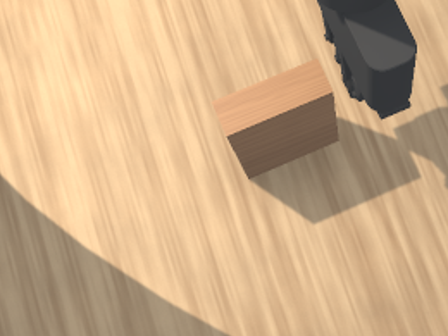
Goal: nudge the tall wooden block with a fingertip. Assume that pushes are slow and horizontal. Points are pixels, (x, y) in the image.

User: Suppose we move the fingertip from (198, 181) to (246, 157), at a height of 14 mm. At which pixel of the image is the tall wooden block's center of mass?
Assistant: (280, 123)

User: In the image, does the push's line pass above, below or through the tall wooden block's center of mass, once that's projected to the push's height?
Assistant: Through it

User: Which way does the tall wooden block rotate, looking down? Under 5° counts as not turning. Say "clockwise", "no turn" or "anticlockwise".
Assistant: no turn
